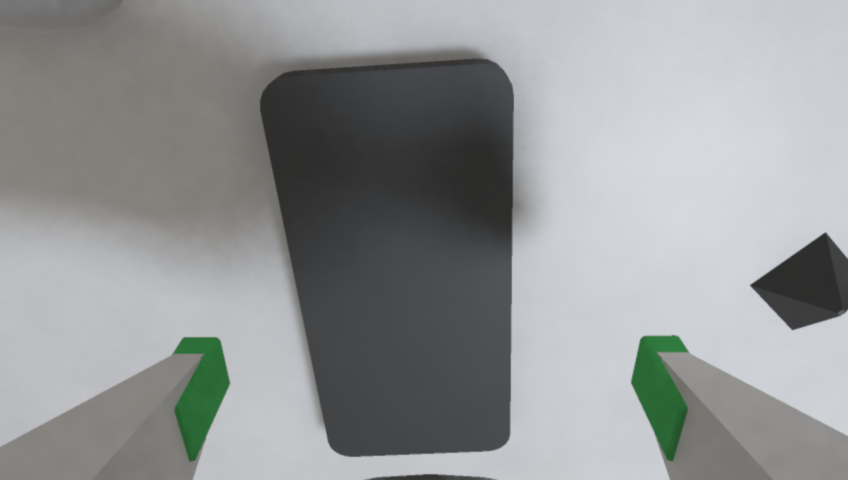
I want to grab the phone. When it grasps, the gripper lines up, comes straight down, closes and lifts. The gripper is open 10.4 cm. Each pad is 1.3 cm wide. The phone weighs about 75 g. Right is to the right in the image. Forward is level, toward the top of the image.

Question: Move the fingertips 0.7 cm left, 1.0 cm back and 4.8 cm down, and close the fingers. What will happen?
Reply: It's held firmly, and lifts cleanly.

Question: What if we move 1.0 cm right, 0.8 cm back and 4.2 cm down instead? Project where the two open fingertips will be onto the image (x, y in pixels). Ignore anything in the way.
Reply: [301, 295] and [618, 294]

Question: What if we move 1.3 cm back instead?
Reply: [234, 399] and [625, 398]

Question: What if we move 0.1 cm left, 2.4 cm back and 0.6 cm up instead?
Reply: [229, 447] and [621, 447]

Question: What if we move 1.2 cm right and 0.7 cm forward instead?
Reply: [269, 338] and [688, 336]

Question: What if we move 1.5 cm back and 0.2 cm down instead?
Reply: [237, 399] and [622, 398]

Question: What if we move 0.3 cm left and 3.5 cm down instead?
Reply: [253, 287] and [588, 285]

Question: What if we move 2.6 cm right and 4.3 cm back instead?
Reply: [338, 476] and [697, 475]
